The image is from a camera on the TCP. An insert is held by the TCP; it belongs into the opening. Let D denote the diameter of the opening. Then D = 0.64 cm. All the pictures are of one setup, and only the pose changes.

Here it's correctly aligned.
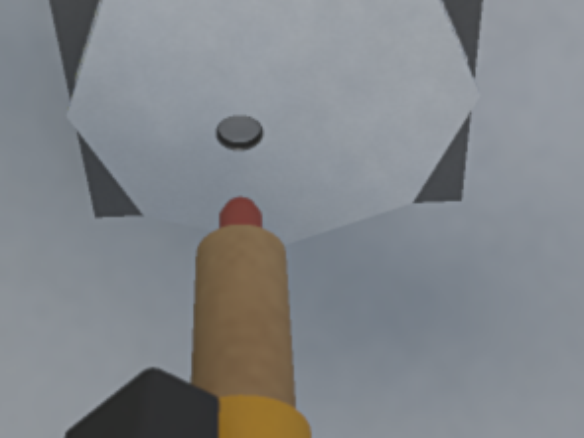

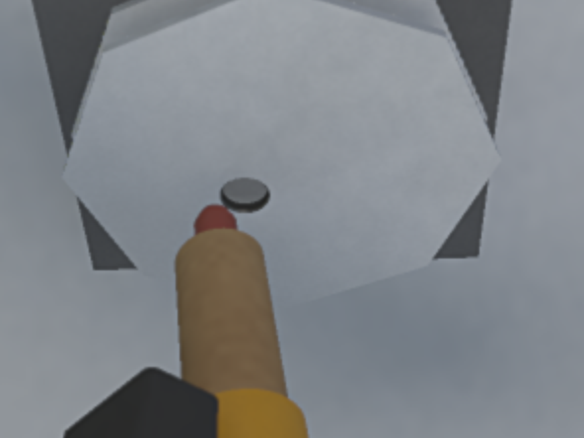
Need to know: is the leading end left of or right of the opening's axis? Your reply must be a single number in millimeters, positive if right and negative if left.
-4

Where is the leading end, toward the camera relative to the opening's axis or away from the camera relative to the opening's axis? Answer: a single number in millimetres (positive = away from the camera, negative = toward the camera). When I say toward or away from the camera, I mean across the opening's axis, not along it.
-1
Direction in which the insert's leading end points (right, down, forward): [-0.10, -0.50, 0.86]
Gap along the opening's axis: 4 mm

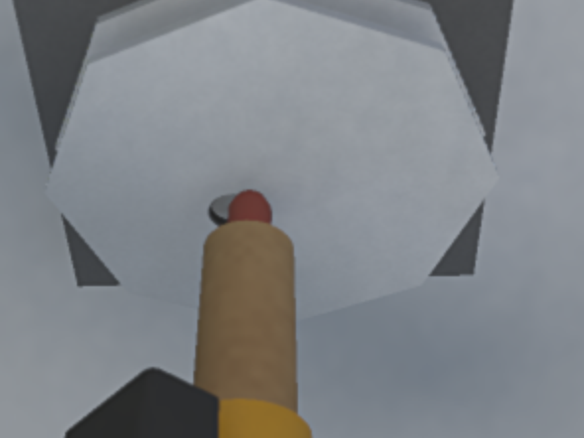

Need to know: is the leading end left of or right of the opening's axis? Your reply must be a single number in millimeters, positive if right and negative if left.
2

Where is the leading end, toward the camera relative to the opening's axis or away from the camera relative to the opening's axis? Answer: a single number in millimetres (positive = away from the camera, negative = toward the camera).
-3
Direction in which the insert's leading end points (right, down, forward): [0.04, -0.59, 0.81]
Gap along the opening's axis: 0 mm

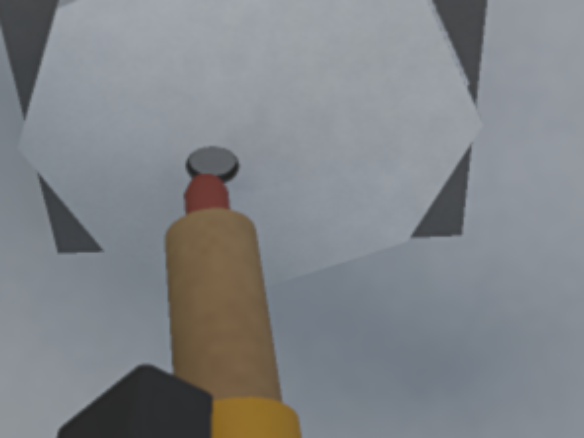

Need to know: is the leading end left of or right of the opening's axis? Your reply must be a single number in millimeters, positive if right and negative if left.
-1

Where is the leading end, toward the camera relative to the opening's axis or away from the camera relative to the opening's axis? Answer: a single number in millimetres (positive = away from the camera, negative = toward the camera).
1
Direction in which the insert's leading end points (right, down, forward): [-0.11, -0.64, 0.76]
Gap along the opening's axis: 2 mm

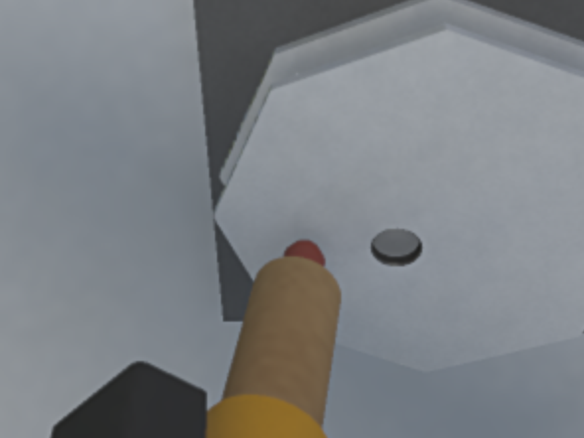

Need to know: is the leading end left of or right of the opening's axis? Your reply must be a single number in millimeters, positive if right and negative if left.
-12
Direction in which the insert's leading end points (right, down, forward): [0.21, -0.39, 0.90]
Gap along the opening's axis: 1 mm
